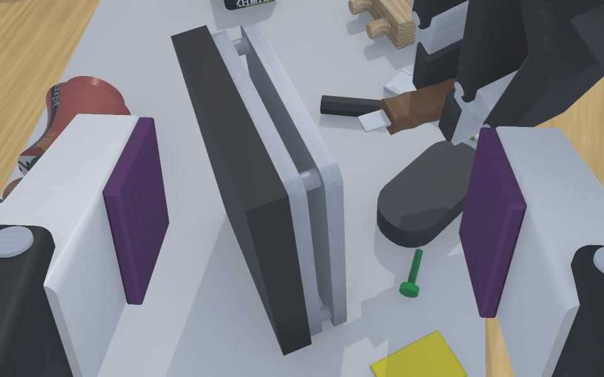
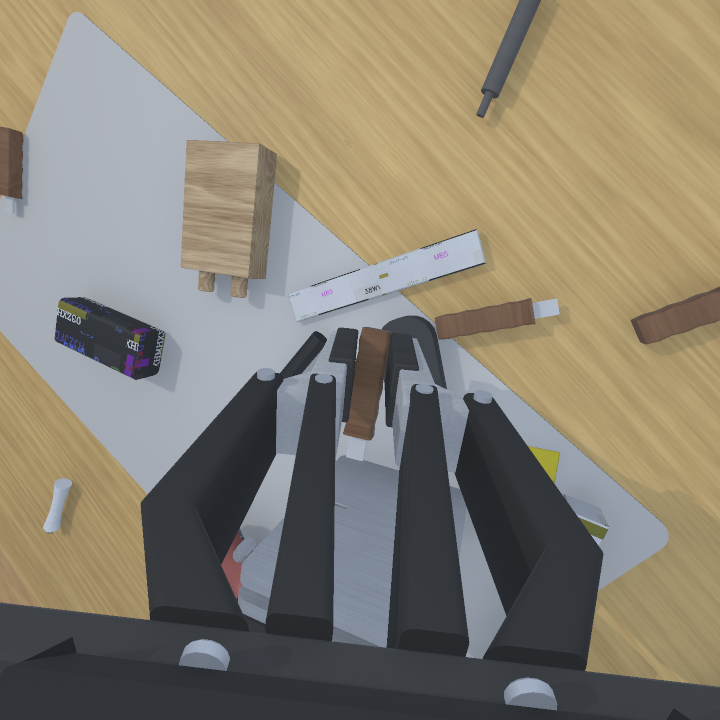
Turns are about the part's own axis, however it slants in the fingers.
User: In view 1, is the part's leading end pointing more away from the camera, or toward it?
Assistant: toward

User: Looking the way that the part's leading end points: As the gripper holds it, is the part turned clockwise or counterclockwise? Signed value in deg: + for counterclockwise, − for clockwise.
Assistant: -12

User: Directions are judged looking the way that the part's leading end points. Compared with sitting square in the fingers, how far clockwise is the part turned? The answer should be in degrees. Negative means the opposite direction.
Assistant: 12

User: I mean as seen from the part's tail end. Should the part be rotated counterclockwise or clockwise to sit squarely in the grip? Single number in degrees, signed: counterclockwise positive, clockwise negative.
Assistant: 12
